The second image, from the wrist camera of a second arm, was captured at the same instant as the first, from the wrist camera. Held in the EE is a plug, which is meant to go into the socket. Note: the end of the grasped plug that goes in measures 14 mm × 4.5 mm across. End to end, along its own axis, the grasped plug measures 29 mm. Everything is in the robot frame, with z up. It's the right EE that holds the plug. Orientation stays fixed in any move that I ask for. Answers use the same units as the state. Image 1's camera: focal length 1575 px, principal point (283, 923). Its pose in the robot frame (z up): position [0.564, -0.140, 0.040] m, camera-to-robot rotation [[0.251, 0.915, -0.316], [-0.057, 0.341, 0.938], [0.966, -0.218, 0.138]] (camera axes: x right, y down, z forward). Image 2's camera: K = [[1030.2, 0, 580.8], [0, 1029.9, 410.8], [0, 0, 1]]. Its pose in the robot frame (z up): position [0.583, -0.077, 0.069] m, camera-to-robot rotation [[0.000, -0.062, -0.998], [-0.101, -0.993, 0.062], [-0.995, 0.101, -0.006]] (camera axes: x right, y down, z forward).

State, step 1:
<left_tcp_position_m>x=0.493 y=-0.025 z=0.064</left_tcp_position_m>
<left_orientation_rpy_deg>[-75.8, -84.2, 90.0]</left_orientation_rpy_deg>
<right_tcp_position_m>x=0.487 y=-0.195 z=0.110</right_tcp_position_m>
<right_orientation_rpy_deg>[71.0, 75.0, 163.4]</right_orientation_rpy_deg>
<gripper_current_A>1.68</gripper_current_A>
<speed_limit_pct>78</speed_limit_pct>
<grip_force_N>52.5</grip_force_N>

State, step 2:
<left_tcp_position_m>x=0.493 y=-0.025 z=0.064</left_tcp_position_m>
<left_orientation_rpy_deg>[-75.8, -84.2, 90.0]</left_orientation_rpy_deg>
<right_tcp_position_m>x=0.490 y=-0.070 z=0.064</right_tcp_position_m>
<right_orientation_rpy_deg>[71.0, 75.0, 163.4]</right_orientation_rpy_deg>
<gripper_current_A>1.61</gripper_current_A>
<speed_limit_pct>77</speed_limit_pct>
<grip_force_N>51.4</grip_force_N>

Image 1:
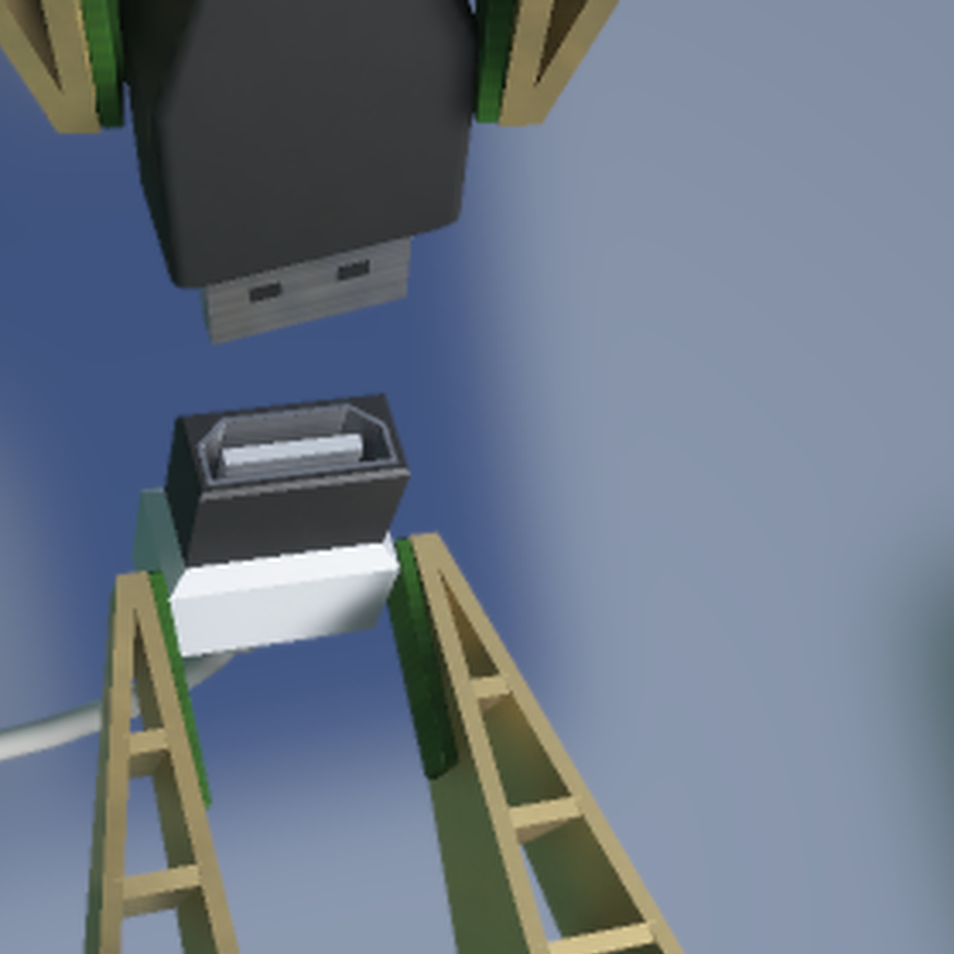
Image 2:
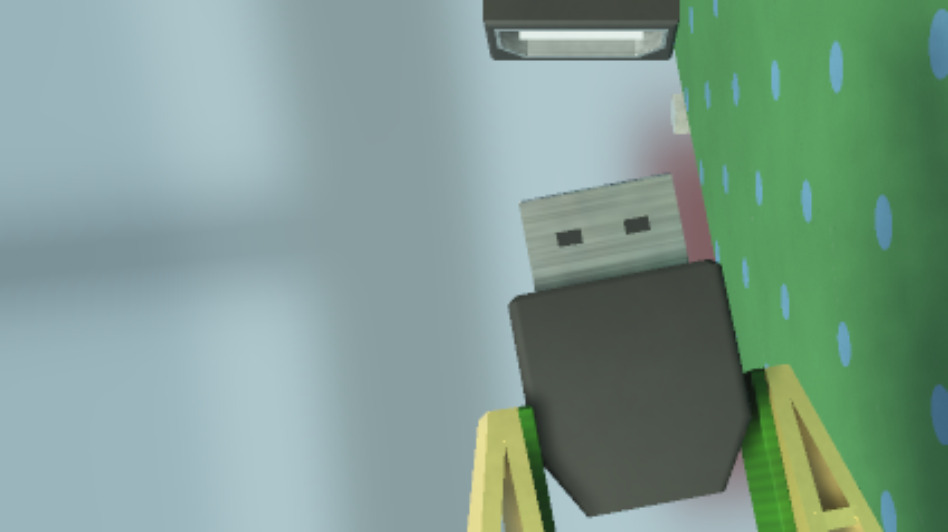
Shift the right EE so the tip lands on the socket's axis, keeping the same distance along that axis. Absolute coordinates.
x=0.493 y=-0.070 z=0.065
